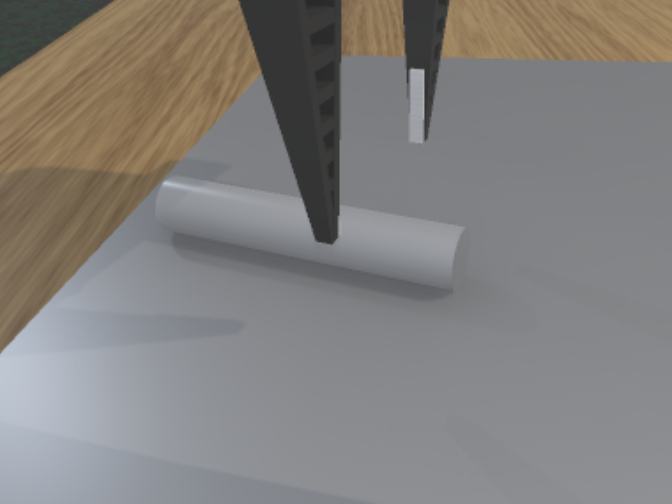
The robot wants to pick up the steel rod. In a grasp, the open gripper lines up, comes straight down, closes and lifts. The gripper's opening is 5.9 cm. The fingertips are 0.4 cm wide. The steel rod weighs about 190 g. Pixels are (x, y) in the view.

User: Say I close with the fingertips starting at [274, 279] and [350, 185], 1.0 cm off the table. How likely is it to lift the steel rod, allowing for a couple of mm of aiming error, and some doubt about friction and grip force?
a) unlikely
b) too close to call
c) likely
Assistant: b
